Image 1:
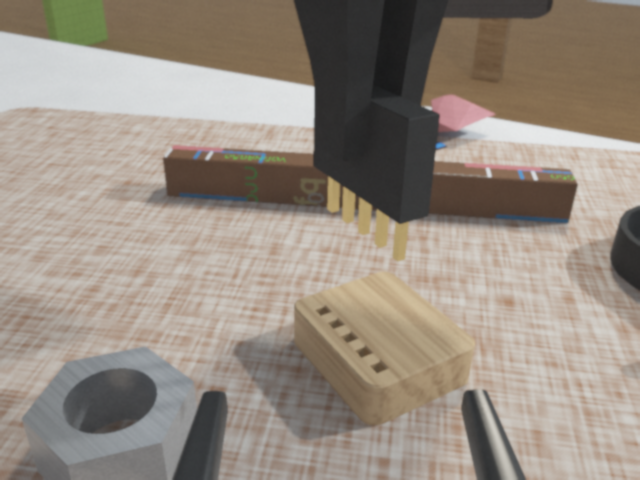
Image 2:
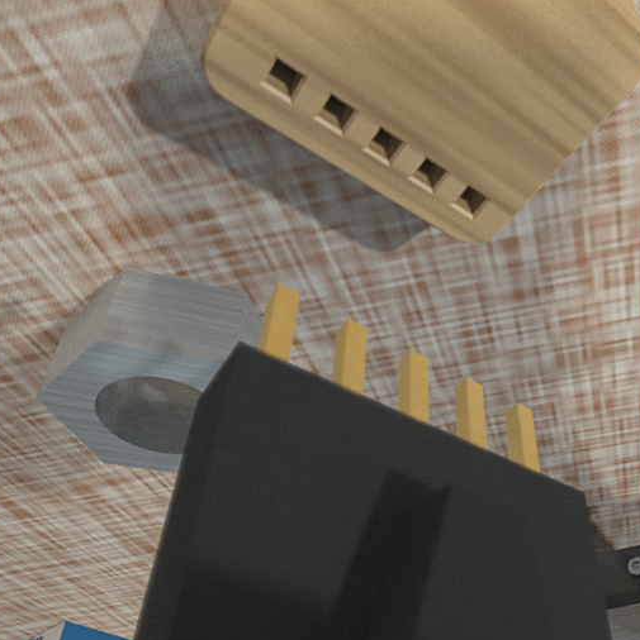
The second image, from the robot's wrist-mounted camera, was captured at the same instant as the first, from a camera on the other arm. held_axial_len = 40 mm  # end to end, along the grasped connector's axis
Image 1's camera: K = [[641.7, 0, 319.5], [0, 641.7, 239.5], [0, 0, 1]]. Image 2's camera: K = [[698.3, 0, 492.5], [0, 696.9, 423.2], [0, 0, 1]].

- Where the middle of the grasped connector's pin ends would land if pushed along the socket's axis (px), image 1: (357, 345)
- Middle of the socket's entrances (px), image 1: (348, 336)
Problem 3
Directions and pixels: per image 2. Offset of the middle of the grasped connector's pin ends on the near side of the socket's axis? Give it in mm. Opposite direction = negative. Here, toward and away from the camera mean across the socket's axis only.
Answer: -2.8
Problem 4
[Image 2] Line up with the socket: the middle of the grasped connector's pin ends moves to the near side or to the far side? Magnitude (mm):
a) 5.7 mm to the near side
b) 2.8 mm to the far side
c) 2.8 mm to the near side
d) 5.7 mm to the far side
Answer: c
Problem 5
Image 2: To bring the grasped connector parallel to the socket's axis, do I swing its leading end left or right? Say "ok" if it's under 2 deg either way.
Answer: ok
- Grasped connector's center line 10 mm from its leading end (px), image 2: (413, 426)
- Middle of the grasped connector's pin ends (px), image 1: (363, 232)
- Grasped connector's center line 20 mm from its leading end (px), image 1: (367, 166)
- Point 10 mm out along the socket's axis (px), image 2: (383, 184)
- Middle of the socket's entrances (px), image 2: (384, 146)
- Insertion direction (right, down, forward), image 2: [-0.07, -0.78, 0.62]
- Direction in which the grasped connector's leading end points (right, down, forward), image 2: [-0.07, -0.77, 0.64]
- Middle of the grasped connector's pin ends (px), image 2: (413, 359)
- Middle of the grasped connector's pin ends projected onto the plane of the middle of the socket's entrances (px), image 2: (412, 165)
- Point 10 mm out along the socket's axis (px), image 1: (350, 311)
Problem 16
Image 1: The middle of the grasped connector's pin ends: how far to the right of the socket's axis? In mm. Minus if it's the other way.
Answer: 2.8
